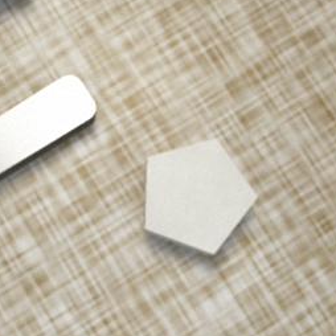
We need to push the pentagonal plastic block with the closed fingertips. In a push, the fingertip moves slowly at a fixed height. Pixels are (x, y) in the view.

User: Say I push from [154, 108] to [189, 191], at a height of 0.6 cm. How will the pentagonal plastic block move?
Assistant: It slides along with almost no turn.
